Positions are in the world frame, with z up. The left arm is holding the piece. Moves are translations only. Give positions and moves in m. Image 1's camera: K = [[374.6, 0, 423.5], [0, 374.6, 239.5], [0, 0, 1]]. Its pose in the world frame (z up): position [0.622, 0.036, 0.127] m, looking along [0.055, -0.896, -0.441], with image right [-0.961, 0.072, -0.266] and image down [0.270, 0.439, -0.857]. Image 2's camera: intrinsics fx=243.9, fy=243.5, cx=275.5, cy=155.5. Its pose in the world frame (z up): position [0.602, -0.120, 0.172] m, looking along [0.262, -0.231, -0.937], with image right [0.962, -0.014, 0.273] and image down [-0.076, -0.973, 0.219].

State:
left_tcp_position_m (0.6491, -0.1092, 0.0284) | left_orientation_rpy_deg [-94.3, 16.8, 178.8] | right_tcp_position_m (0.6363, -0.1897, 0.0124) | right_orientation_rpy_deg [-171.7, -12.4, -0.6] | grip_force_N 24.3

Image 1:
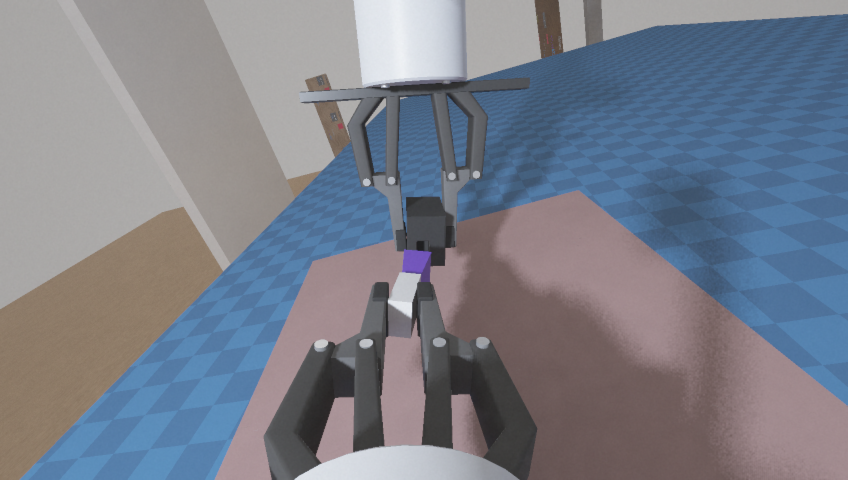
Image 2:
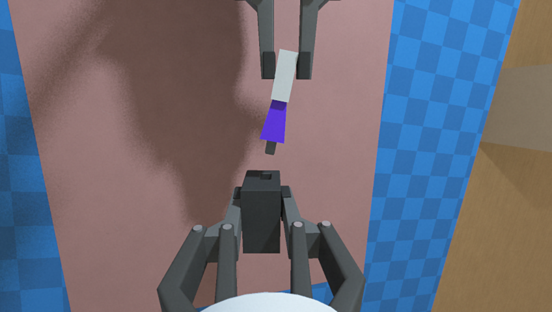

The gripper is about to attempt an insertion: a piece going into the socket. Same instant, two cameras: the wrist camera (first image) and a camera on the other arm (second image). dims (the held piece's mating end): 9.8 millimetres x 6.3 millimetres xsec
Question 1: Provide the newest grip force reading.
24.3 N
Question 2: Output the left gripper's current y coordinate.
-0.1092 m
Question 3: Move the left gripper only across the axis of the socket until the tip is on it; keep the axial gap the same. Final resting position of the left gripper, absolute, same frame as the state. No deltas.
(0.6464, -0.1091, 0.0275)
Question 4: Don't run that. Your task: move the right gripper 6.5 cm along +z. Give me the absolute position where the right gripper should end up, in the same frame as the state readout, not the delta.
(0.6363, -0.1897, 0.0774)
